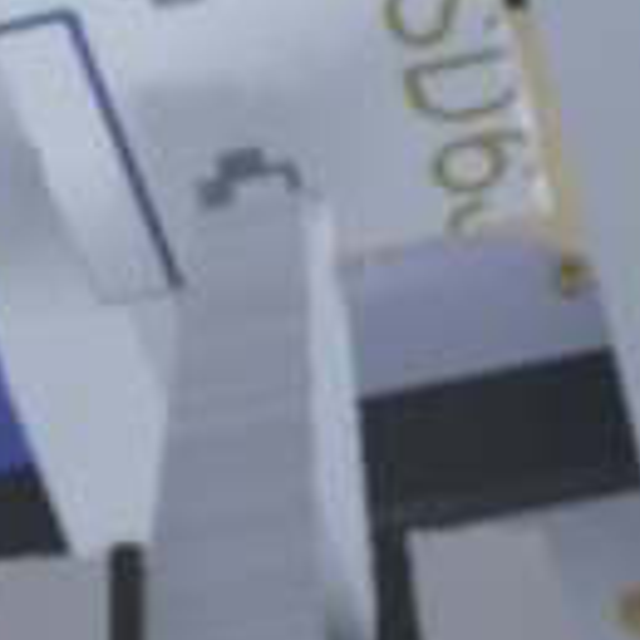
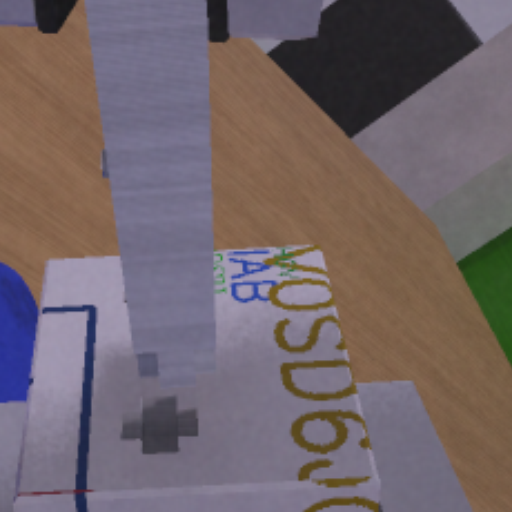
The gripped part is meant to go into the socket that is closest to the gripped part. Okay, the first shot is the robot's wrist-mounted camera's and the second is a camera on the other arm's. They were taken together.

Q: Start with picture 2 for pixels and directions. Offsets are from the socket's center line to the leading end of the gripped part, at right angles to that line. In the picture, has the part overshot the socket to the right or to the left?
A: It has overshot to the right.
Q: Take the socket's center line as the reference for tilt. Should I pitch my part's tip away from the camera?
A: Yes.
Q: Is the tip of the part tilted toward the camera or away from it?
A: toward
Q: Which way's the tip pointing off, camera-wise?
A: Toward the camera.
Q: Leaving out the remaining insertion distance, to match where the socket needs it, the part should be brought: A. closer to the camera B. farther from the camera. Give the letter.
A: A
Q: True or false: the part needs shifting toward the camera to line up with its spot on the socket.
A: True
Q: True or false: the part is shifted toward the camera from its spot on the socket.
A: False
